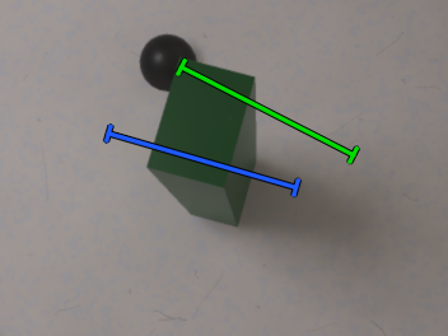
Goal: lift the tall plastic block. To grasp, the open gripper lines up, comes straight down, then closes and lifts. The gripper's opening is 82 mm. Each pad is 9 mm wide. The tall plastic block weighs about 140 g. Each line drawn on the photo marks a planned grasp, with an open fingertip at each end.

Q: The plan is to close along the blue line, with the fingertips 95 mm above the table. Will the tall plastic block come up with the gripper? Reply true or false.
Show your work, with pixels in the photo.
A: Open fingertips: (108, 133) and (296, 187)
Way in: clear.
The fingers overlap it by 35 mm from their tips.
Width at the pads: 28 mm
Once gripped, the pads press on it head-on.
Weight: about 140 g
Center of mass: (215, 162), 7 mm horizontally from the middle of where it's gripped
The pads can hold that.
Answer: true
